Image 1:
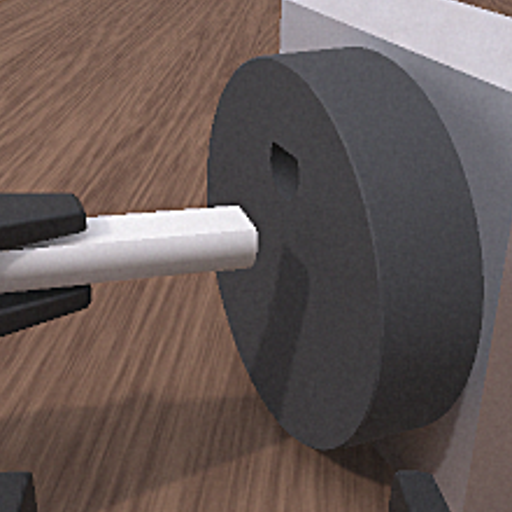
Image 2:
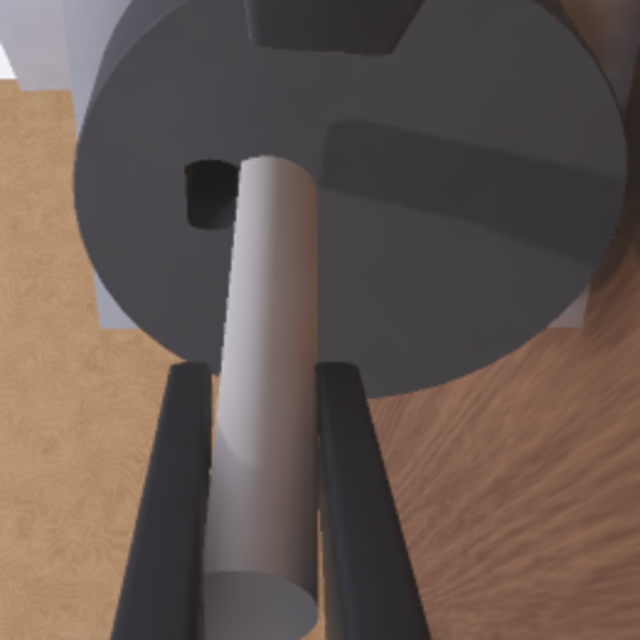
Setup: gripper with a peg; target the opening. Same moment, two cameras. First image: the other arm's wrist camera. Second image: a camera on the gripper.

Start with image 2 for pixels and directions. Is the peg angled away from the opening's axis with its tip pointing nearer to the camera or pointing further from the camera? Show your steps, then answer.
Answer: If it were straight, the peg would be seen about 36° from end-on
It's seen about 40° from end-on
Its back end leans 40 - 36 = 4° further from the camera, so its tip points nearer to the camera
So: nearer
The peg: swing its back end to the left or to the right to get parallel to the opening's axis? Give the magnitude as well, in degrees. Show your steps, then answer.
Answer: Tip at [268, 194]
50 mm back along its center line: [247, 562]
If it were straight, that would be at [273, 537]
The difference has a component of 24.3 px to the left
At about 11.42 px/mm, that's 24.3 / 11.42 = 2.1 mm
Its back end leans asin(2.1 / 50) = 2° that way, so its tip points to the right
So: 2° right
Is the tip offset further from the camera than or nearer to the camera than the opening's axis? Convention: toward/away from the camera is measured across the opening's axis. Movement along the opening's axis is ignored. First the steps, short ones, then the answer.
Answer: Image 2: tip at [268, 194], opening at [211, 195]
Image 1: tip at [245, 234], opening at [284, 167]
Let g be the gap along the axis, d the offset away from image 2's camera, and s the offset to the right in image 2
s ≈ 8.0 mm
In image 2 it looks -0.7 mm out along the axis: 0.59 g + 0.81 d - 0.04 s = -0.7
In image 1 it looks 8.9 mm out along the axis: 0.91 g + 0.37 d + 0.19 s = 8.9
Solving: g = 11.8 mm, d = -9.1 mm
So: nearer
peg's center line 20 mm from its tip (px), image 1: [141, 243]
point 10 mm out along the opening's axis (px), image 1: [237, 174]
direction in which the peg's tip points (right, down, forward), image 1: [0.96, -0.08, 0.27]
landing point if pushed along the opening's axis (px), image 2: [268, 144]
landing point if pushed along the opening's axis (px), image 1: [302, 224]
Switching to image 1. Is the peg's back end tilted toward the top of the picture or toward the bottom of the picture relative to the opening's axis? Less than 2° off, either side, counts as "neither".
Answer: up
